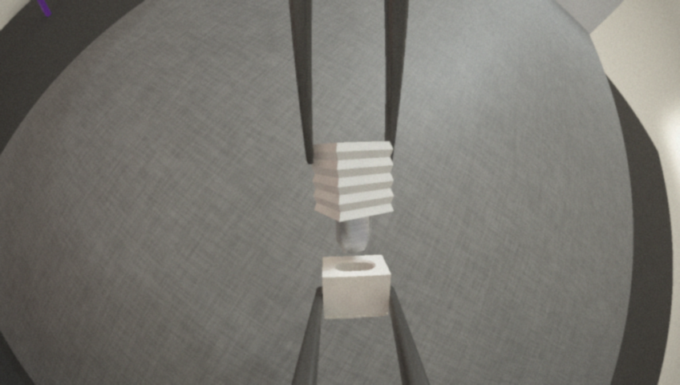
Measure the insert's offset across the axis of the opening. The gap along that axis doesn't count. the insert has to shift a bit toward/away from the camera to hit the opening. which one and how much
toward, 7.8 mm

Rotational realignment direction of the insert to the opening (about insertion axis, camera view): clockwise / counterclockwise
clockwise

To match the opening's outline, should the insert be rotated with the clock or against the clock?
with

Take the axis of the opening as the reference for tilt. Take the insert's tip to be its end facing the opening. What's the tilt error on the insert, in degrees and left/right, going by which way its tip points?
2° right

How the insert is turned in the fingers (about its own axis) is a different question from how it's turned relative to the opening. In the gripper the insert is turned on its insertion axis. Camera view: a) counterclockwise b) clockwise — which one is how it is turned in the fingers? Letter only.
a

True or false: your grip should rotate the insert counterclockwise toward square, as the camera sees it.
False

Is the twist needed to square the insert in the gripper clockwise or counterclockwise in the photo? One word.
clockwise
